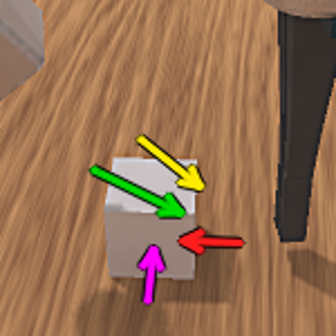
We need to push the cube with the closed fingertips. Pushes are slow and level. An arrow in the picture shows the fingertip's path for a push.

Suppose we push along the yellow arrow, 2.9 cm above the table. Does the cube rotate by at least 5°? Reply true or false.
true
